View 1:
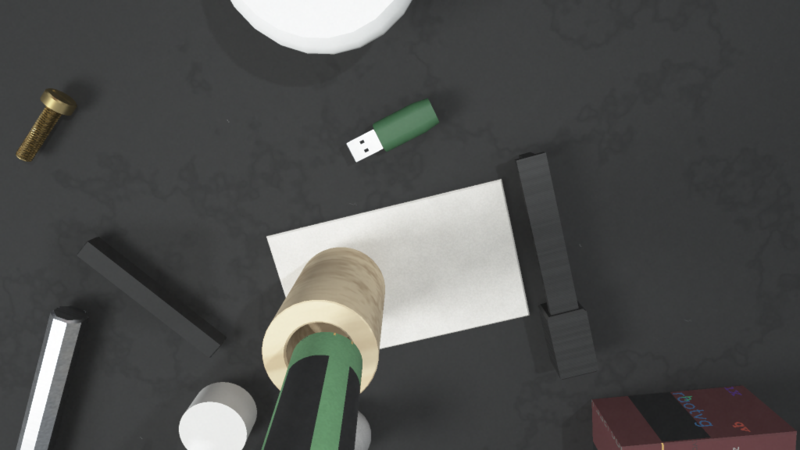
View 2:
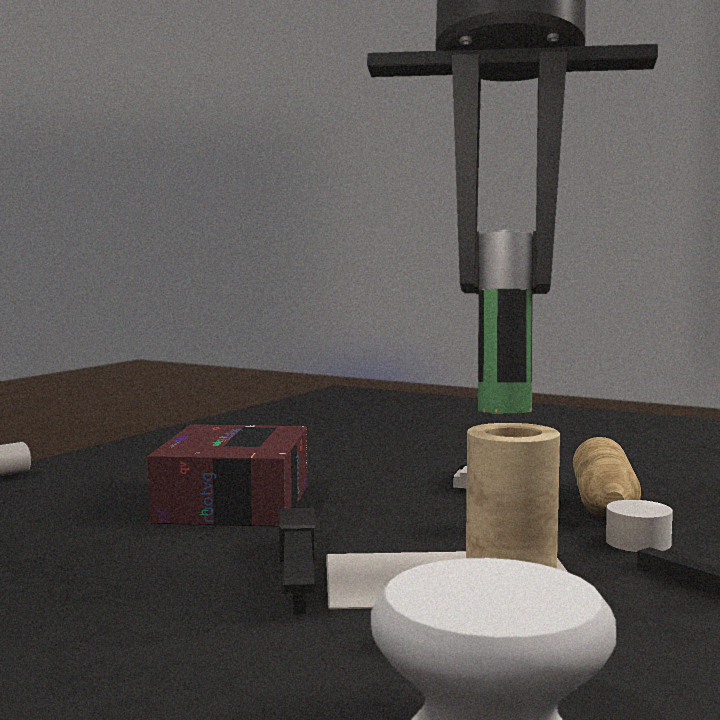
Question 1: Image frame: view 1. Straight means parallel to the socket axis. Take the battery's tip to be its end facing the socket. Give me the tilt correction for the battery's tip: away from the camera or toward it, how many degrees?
Away from the camera, 6°
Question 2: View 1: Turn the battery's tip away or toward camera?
away
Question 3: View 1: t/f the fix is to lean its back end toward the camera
true
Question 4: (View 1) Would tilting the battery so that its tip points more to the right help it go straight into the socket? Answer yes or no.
yes
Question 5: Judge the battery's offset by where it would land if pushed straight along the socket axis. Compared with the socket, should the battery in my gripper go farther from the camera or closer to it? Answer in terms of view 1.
It should go farther from the camera.
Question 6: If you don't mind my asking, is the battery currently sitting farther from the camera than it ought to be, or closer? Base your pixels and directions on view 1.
closer
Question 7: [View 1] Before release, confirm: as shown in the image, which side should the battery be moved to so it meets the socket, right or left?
Left
